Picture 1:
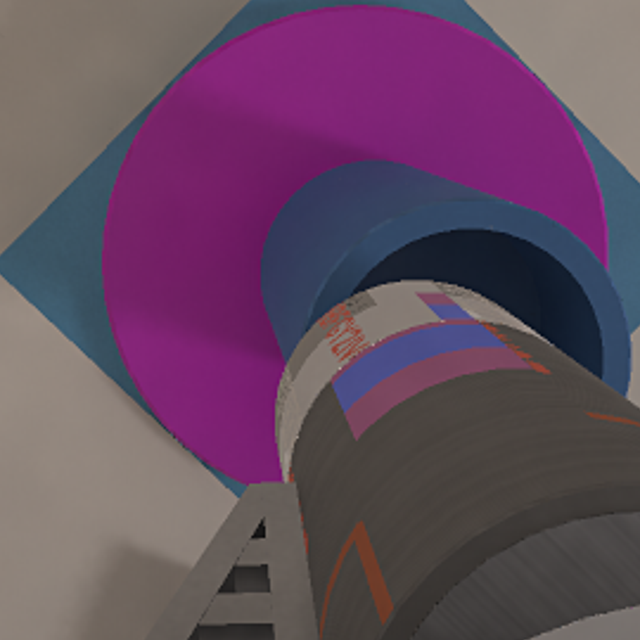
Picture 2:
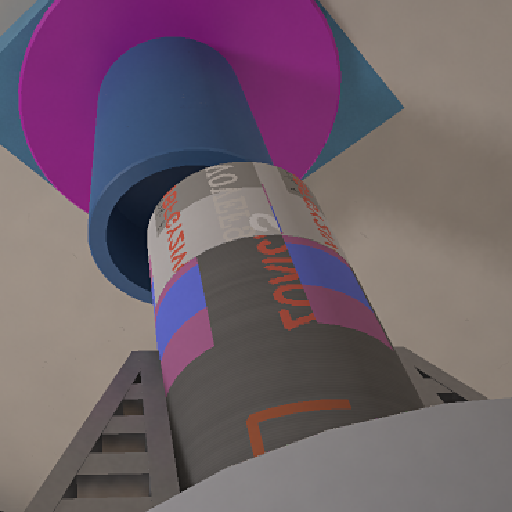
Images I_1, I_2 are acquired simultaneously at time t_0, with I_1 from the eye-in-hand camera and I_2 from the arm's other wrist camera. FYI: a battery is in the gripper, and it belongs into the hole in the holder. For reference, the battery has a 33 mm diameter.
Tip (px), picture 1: [414, 418]
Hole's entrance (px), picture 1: [466, 366]
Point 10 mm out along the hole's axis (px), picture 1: [491, 391]
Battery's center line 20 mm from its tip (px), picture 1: [456, 484]
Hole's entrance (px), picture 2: [189, 236]
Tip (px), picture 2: [233, 233]
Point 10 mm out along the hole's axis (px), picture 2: [194, 269]
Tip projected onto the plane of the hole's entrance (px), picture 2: [229, 218]
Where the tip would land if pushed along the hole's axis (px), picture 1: [405, 404]
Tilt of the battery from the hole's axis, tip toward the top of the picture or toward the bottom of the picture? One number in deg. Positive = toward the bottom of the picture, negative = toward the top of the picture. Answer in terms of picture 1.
+1
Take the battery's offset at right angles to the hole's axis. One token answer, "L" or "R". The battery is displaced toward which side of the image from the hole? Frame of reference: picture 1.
L
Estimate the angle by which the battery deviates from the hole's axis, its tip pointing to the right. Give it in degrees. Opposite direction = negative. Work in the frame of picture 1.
+1
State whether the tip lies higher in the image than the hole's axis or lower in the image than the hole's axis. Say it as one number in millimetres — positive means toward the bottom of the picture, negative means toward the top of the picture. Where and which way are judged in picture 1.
+4.8
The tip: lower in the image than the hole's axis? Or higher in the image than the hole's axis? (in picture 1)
Lower
